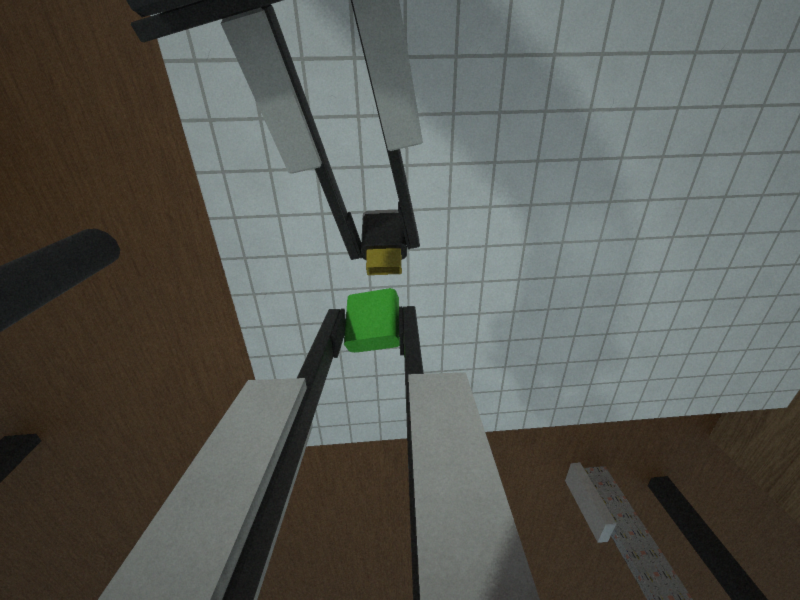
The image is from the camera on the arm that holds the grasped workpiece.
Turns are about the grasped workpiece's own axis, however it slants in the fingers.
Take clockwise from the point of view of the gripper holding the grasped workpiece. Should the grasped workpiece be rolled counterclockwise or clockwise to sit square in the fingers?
clockwise
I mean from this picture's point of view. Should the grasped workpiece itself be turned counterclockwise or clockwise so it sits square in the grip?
clockwise
